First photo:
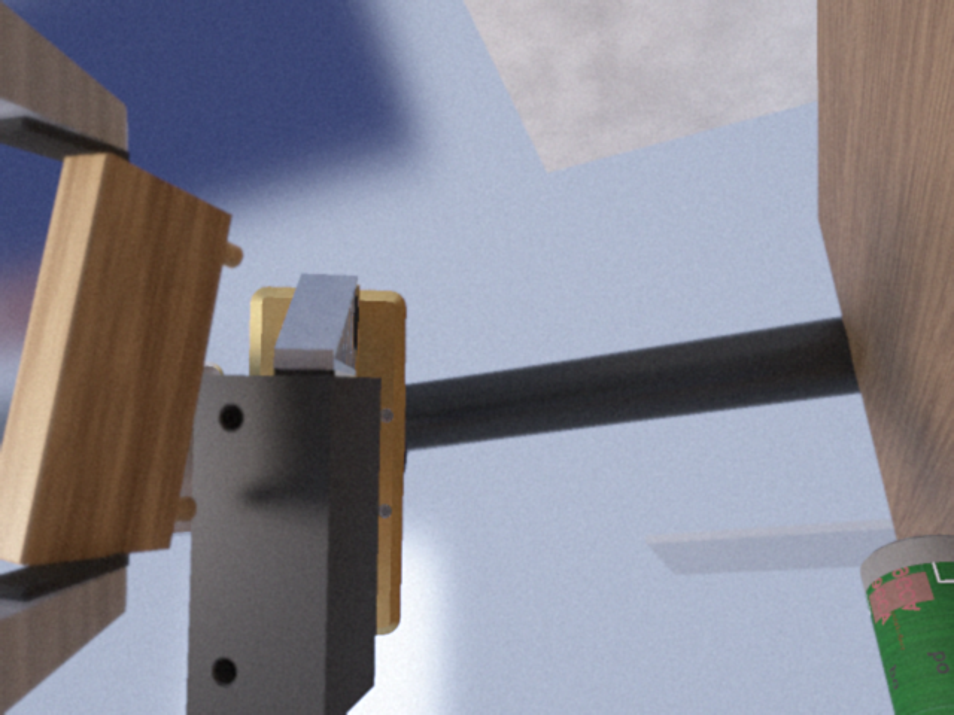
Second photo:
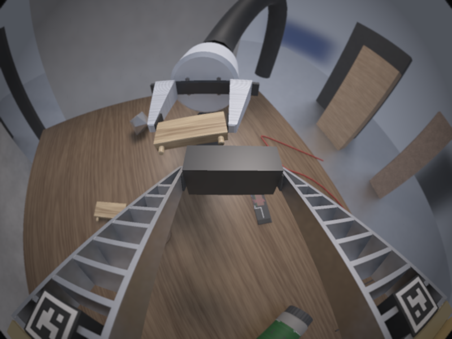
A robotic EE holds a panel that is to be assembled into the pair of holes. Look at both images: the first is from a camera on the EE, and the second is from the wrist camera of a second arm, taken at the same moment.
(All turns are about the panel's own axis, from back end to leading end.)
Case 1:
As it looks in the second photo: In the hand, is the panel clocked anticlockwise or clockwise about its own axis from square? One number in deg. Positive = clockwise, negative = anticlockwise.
-5
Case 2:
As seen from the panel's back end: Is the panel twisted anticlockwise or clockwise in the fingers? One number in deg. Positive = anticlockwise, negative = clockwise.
-5
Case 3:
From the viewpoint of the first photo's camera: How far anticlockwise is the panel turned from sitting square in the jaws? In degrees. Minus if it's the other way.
-5
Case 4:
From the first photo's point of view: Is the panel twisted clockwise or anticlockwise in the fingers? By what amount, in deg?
5° clockwise
